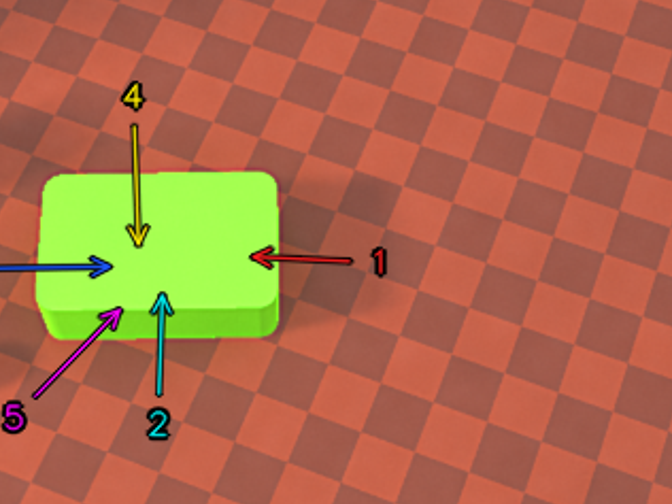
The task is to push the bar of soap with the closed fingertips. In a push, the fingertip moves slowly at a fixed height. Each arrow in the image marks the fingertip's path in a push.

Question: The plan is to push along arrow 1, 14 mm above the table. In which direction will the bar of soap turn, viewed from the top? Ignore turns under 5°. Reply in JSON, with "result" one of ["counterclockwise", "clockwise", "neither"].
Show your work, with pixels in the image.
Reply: The push goes from (349, 261) to (253, 256).
In the image, it goes mostly left.
The center of mass is at (161, 255).
The push's line passes through the center of mass.
Pushing left, through the center of mass, slides it with almost no turn.
Answer: {"result": "neither"}
